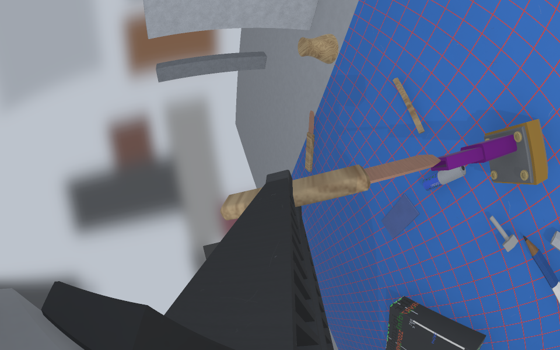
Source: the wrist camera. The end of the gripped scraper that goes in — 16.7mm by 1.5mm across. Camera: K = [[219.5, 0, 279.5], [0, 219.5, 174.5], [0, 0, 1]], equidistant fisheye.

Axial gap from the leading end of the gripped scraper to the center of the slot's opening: 0.1 mm
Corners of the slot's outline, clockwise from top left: [430, 162], [445, 160], [446, 167], [432, 167]
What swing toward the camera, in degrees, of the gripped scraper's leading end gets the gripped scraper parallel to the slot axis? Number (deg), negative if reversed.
0
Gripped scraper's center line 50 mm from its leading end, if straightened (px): [359, 177]
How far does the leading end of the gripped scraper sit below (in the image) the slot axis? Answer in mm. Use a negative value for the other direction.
-4.1
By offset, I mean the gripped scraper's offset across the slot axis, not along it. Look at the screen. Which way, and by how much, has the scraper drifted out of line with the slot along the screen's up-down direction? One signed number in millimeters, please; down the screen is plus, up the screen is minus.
-4.1 mm
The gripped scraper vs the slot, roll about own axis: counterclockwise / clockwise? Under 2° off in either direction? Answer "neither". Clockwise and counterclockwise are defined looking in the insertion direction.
Clockwise
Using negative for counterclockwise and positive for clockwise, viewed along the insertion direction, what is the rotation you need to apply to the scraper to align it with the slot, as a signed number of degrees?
-24°
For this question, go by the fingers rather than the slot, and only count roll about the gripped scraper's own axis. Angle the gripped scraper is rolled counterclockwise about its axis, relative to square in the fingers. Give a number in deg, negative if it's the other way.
13
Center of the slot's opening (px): [438, 164]
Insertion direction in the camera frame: [0.95, -0.23, -0.20]
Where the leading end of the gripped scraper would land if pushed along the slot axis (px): [436, 157]
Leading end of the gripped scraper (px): [436, 157]
